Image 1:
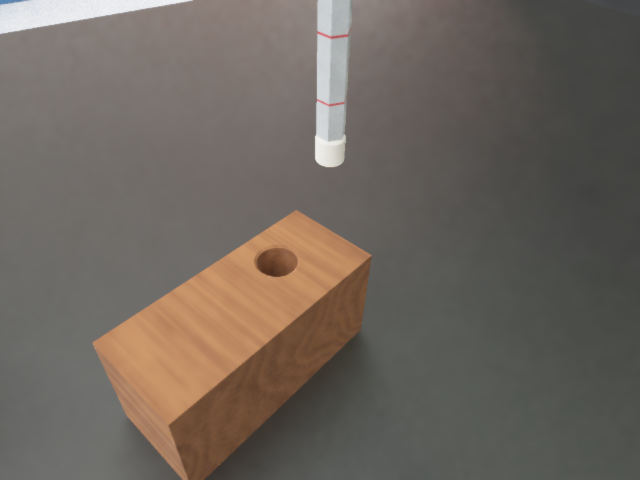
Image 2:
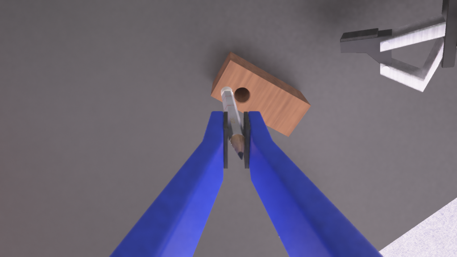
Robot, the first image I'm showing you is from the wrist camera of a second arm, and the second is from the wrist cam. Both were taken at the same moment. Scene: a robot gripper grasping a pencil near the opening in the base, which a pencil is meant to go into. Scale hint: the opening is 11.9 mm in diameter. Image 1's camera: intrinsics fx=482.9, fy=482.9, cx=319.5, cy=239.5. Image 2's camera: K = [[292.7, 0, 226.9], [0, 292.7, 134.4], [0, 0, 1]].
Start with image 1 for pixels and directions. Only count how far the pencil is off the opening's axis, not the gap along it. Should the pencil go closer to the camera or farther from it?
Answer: Closer

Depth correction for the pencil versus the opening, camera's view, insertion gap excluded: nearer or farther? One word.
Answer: nearer

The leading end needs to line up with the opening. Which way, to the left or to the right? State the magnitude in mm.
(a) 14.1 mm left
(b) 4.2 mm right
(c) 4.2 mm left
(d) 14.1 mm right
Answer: a

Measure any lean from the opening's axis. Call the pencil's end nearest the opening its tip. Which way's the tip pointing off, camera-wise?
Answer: Away from the camera.

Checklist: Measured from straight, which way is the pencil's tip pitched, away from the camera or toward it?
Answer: The tip is pitched 4° away from the camera.
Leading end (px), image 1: [329, 161]
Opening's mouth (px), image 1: [277, 260]
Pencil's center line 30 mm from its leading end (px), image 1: [333, 49]
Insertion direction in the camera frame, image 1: [-0.03, 0.74, 0.67]
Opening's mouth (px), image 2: [242, 95]
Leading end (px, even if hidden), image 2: [226, 91]
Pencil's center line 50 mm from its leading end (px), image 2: [233, 122]
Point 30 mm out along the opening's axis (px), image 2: [244, 109]
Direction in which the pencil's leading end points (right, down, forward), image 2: [-0.07, -0.44, 0.90]
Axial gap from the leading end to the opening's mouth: 28.3 mm
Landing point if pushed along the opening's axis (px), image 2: [226, 80]
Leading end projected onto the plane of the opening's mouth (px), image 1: [325, 240]

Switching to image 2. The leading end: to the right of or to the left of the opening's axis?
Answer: Left

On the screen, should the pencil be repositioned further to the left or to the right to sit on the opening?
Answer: It should be repositioned further to the right.
